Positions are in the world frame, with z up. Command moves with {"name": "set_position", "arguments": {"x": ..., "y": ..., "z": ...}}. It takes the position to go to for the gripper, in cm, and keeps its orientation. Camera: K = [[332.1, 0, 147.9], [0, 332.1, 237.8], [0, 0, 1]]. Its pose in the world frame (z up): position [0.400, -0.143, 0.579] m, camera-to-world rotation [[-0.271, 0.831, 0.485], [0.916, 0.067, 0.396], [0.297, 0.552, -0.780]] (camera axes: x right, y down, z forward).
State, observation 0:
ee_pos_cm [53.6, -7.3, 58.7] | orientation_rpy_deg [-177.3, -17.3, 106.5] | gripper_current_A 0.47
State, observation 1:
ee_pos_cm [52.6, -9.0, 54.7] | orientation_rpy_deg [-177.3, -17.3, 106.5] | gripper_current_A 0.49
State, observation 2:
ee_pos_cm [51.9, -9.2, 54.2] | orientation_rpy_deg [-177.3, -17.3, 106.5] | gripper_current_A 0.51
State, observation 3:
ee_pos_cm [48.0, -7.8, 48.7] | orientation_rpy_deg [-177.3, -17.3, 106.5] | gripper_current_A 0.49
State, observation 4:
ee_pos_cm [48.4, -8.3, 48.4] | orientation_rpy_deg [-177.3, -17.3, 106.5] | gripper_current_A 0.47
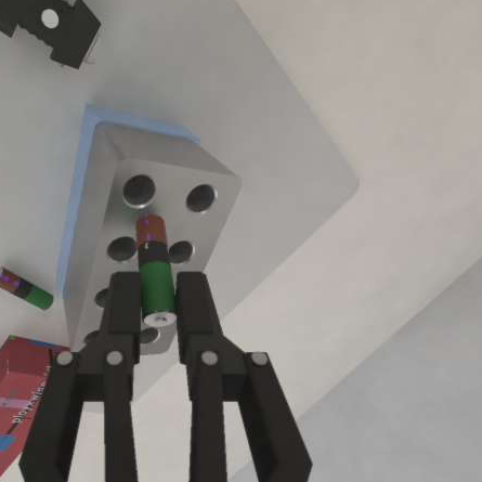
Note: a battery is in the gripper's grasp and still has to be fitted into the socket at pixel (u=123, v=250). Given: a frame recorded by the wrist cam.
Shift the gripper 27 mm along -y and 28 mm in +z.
{"name": "set_position", "arguments": {"x": 48.4, "y": -11.0, "z": 51.2}}
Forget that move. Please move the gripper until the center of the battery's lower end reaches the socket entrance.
{"name": "set_position", "arguments": {"x": 50.3, "y": -9.1, "z": 48.0}}
